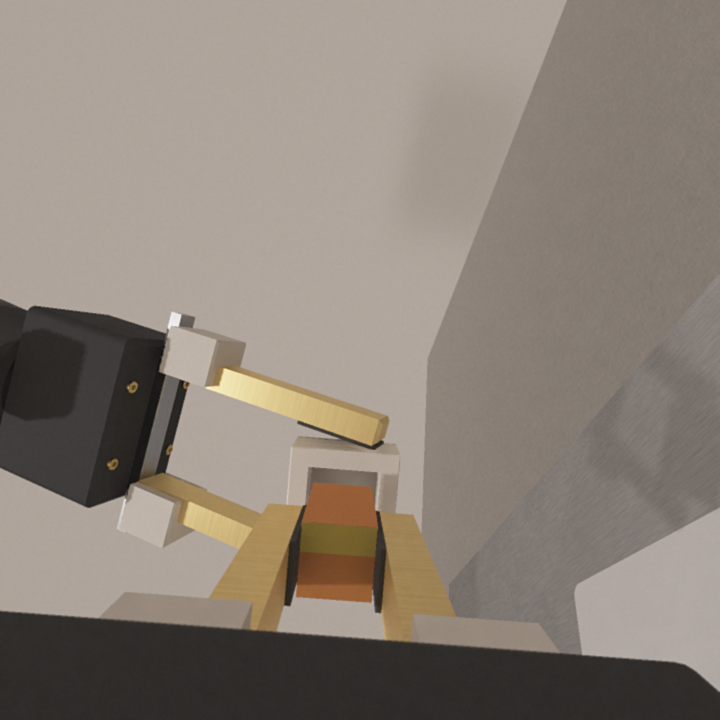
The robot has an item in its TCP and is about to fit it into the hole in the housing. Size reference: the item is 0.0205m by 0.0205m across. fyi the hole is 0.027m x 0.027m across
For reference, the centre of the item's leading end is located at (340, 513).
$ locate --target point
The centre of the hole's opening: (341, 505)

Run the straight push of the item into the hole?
Yes. It's lined up and straight, so guide it straight in.

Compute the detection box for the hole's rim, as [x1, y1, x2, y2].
[302, 466, 380, 544]

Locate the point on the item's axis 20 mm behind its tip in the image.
(338, 534)

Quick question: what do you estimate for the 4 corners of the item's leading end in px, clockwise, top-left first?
(313, 482), (372, 487), (367, 545), (308, 540)

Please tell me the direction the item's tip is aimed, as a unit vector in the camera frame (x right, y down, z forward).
[-0.01, -0.02, 1.00]

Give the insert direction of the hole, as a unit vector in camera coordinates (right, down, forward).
[-0.01, -0.02, 1.00]

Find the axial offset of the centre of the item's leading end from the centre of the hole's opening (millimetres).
11.1

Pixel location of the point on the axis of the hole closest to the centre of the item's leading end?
(340, 515)

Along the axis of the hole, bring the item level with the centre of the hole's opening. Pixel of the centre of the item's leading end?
(341, 504)
